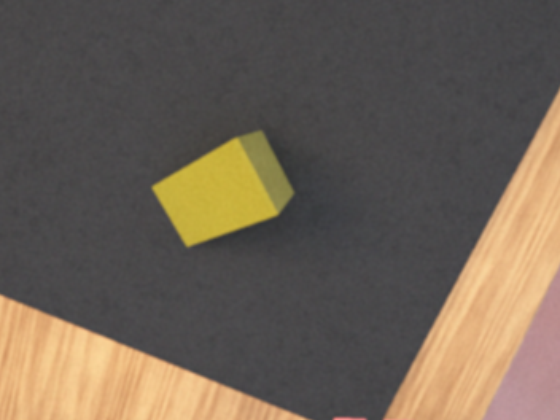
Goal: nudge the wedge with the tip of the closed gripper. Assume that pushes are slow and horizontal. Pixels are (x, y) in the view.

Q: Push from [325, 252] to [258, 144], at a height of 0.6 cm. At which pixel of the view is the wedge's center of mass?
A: [231, 187]

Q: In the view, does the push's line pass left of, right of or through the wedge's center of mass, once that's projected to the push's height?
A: Right of it

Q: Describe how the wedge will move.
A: It slides, and turns counterclockwise by about 60° (seen from above).
